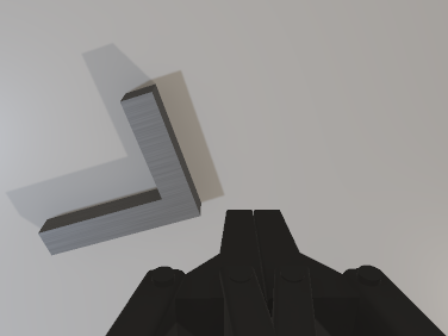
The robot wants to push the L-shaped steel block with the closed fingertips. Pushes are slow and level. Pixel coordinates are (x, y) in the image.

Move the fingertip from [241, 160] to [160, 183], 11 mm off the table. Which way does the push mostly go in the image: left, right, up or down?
left

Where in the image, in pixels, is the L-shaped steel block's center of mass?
[134, 190]

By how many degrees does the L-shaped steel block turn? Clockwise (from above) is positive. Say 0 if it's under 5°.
0
